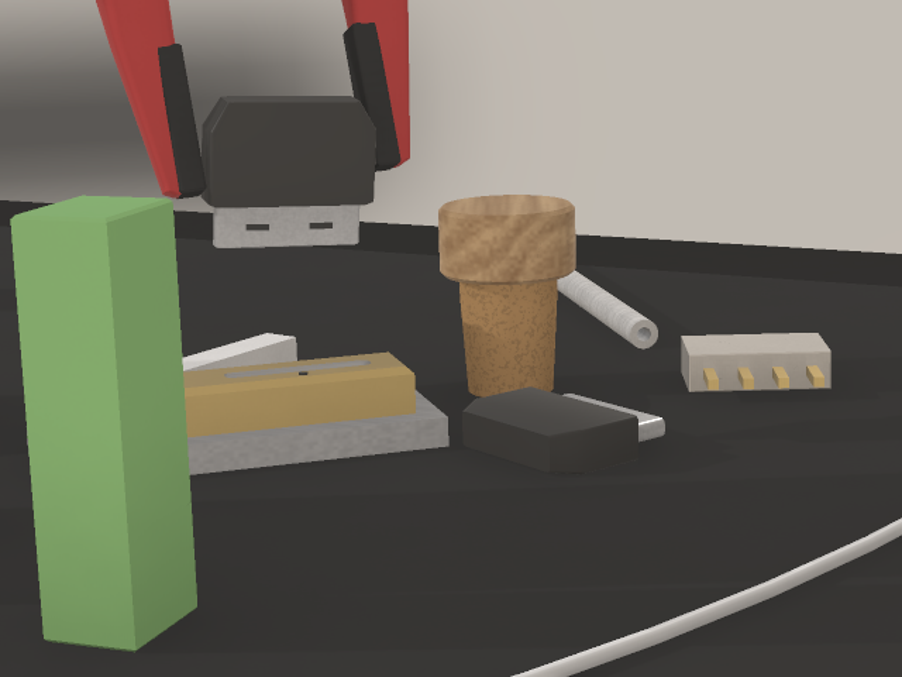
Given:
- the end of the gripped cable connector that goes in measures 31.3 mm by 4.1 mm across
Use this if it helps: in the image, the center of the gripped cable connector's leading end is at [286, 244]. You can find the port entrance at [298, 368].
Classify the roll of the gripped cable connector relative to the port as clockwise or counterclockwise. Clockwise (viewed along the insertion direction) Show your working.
Across its bottom, its midline runs from [213, 246] to [357, 242]
Matched to the port, that would run from [213, 245] to [357, 243]
So it's rolled about 2° counterclockwise
=> counterclockwise
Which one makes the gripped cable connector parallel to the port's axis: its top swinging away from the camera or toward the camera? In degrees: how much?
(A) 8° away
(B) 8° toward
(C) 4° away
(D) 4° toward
C
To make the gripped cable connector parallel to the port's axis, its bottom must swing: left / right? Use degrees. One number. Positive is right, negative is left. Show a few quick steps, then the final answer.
Bottom at [286, 244]
30 mm back along its center line: [290, 103]
If it were straight, that would be at [279, 102]
The difference has a component of 11.0 px right
At about 4.81 px/mm, that's 11.0 / 4.81 = 2.3 mm
Its top leans asin(2.3 / 30) = 4° that way, so its bottom points left
=> 4
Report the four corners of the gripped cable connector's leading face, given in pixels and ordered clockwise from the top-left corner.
[211, 244], [354, 240], [359, 244], [216, 248]
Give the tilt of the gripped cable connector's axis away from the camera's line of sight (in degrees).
77°
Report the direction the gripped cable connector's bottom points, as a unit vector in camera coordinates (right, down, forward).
[-0.05, 0.96, 0.27]
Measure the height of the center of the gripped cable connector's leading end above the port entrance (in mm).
27.6 mm
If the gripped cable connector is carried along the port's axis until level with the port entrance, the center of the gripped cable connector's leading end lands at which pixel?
[292, 370]
